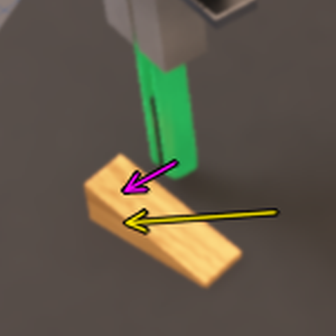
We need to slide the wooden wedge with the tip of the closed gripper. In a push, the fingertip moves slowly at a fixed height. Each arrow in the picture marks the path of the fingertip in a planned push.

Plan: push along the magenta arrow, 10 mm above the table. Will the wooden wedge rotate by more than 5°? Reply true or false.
true
